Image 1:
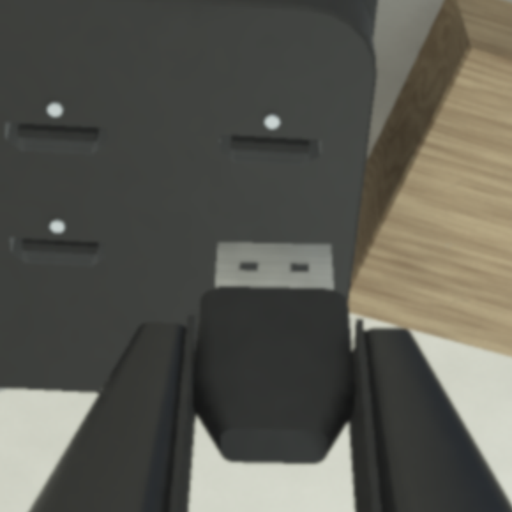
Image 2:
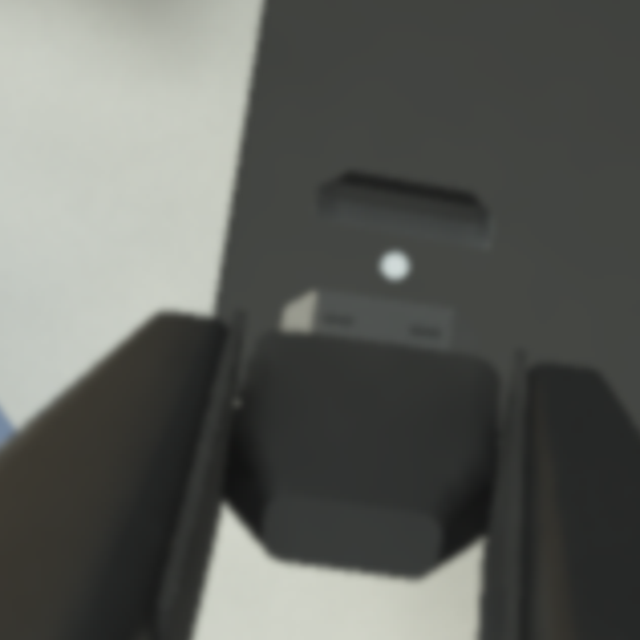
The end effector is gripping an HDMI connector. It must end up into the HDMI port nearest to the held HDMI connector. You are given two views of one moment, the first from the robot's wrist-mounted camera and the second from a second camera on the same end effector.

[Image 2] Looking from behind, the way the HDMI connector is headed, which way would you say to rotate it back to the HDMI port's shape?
Clockwise.
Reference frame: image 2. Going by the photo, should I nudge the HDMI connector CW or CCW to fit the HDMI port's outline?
Nudge it 2° CW.
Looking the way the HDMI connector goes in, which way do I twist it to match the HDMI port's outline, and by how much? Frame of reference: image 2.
Clockwise, 2°
